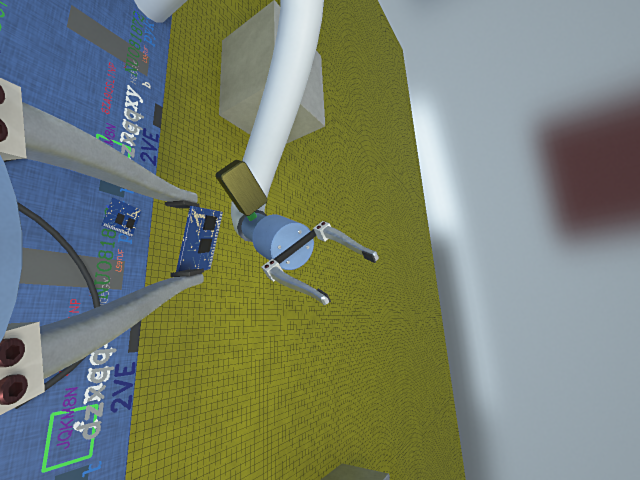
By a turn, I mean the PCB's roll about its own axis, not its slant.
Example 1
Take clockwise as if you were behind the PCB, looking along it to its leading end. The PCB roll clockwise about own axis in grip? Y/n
yes
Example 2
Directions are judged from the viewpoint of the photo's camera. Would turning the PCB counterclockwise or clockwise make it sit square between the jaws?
counterclockwise
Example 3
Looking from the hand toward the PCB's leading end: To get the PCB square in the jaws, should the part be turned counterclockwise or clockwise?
counterclockwise
